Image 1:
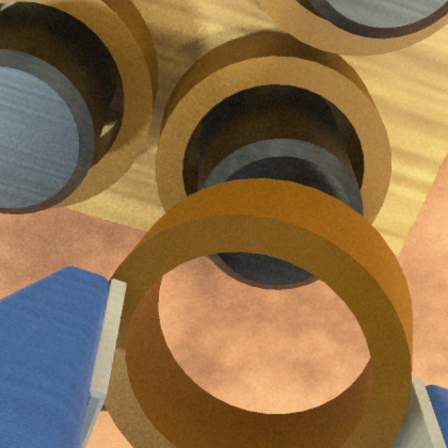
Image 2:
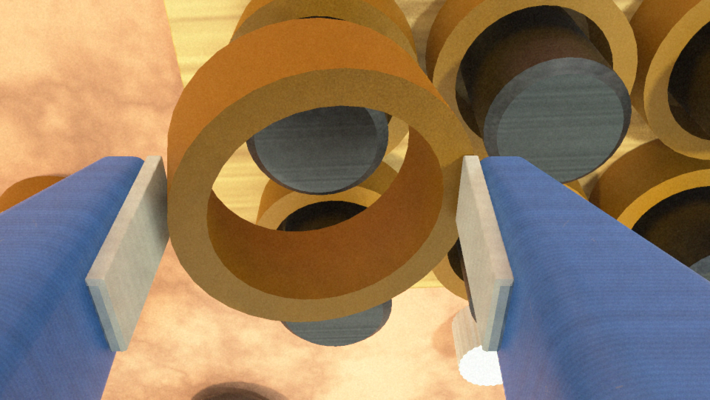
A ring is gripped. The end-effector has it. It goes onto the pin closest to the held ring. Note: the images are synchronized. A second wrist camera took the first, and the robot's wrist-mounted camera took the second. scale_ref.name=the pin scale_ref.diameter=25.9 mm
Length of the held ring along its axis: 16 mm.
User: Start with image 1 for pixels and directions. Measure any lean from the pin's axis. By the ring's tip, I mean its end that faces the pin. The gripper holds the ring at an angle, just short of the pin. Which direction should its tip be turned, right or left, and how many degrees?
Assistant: Left, 11 degrees
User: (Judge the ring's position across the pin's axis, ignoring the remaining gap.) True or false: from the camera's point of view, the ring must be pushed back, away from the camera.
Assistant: False
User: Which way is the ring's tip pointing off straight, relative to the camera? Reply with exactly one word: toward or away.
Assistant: away
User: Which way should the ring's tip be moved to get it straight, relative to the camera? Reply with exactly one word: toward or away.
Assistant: toward
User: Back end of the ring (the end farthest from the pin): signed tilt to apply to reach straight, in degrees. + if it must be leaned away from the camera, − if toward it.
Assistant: 8°
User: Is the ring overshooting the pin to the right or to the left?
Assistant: left
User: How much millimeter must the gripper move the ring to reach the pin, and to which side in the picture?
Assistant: 3.6 mm to the right
